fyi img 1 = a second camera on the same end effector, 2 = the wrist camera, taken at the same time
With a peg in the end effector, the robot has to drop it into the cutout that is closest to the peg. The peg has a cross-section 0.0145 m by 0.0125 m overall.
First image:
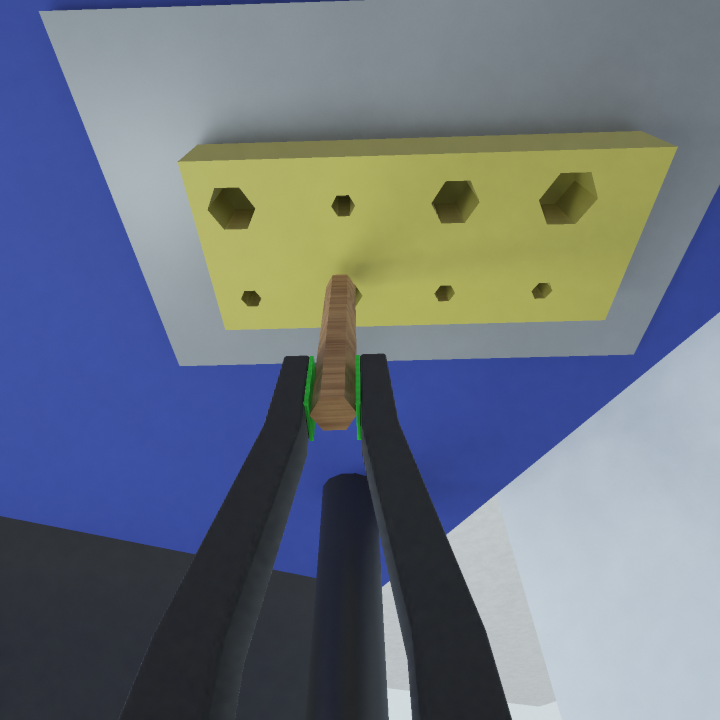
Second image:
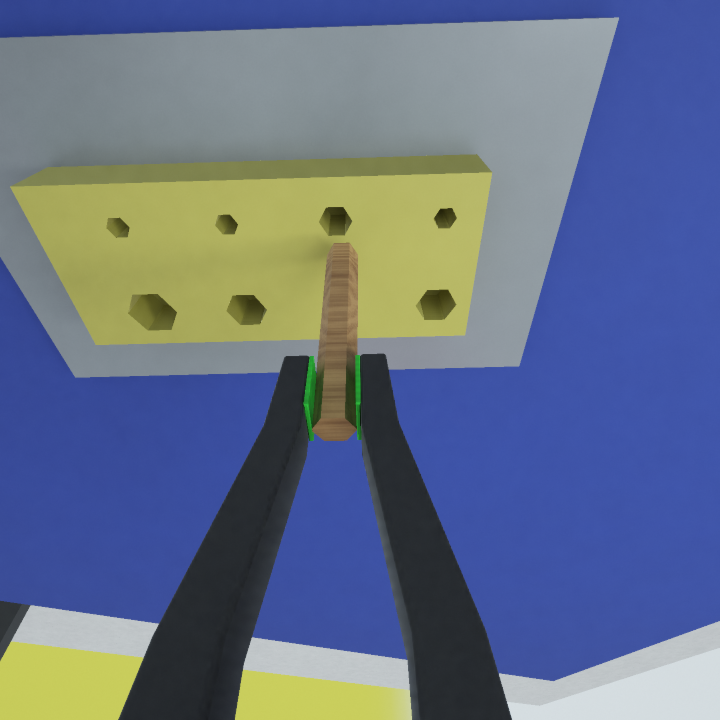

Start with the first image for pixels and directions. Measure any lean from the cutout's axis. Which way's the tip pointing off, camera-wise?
Away from the camera.
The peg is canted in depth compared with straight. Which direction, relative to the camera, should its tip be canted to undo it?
Toward the camera
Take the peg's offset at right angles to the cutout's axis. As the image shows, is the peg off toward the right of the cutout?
No
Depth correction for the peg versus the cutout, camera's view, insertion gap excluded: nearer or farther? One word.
farther
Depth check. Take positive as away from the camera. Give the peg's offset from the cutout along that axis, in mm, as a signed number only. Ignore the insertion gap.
-11.5
